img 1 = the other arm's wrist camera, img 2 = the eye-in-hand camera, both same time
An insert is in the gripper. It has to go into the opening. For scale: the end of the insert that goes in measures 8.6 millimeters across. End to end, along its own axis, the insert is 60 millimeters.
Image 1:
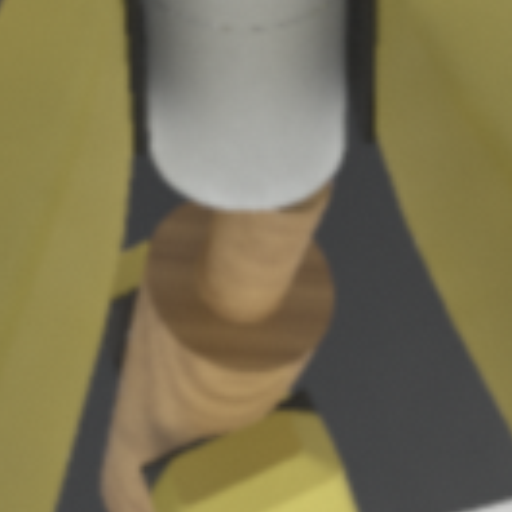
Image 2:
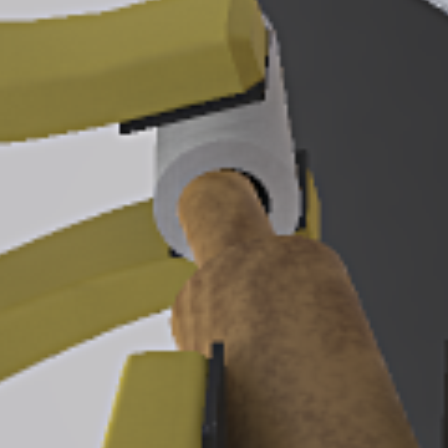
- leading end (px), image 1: [283, 171]
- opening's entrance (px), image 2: [227, 206]
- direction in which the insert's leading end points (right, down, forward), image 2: [-0.31, -0.67, 0.67]
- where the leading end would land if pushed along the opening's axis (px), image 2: [214, 184]

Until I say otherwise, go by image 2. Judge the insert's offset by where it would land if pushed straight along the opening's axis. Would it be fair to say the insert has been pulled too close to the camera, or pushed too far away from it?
pulled

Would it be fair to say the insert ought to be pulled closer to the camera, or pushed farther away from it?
pushed
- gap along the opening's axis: 3 mm
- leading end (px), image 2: [215, 200]
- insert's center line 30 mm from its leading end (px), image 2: [304, 406]
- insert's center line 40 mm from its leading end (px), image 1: [190, 399]

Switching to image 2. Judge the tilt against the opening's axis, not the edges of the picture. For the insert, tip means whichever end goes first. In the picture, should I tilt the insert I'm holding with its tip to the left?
No

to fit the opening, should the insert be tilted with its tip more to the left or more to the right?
right
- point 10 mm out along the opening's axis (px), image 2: [230, 255]

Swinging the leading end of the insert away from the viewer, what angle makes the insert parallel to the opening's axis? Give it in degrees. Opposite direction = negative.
10

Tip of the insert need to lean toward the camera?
No
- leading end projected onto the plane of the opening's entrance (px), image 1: [283, 140]
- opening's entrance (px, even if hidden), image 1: [246, 138]

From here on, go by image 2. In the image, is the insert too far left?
Yes

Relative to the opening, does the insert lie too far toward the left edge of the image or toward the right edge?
It lies too far toward the left edge.

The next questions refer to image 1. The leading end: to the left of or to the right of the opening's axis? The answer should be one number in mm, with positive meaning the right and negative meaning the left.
3

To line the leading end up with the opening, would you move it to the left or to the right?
left

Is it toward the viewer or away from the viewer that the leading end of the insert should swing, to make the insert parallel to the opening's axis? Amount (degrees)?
away, 10 degrees

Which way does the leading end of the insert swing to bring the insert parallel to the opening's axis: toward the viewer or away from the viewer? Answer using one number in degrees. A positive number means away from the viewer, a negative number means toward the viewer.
10
